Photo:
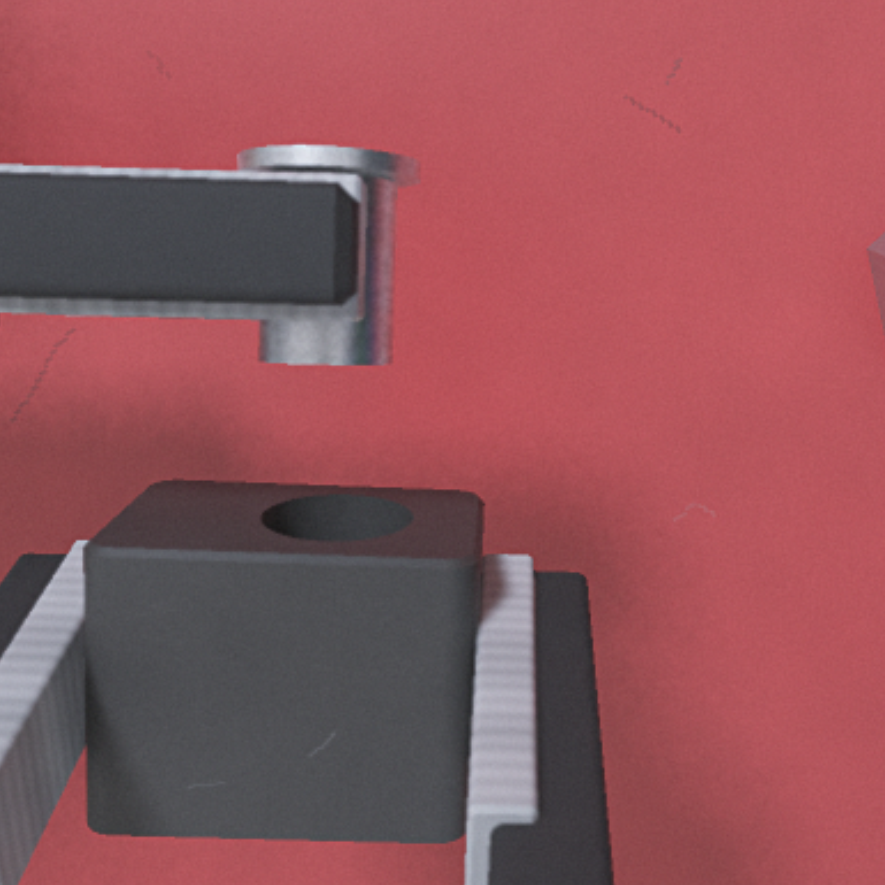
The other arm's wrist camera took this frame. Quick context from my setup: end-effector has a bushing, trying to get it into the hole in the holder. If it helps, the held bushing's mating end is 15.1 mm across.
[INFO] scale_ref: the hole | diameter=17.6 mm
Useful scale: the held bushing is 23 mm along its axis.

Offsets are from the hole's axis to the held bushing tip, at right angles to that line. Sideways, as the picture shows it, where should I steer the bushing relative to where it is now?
Further right
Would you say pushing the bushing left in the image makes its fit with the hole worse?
Yes
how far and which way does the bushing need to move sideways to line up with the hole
1.7 mm right
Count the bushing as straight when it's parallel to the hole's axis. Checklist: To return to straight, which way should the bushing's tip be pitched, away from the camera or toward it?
The tip should be pitched 9° away from the camera.
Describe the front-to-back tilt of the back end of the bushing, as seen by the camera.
Leaning away from the camera
